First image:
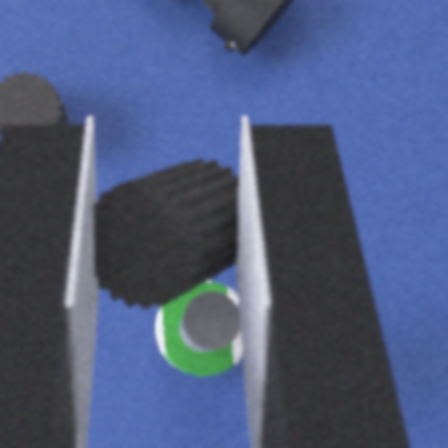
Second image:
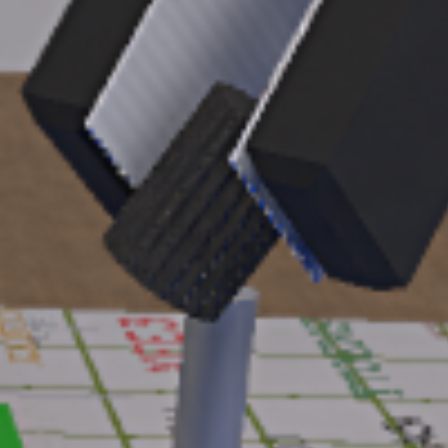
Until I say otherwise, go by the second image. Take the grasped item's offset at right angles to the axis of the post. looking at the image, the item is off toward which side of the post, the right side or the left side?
the left side

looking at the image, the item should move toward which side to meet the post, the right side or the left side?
the right side

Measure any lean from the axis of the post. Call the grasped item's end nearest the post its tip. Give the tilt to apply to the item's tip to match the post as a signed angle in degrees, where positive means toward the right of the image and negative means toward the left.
+31°

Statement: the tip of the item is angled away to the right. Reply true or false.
false

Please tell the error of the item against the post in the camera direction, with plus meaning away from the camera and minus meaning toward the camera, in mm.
-12 mm

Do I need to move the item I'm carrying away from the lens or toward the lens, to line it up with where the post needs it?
I need to move it away from the lens.
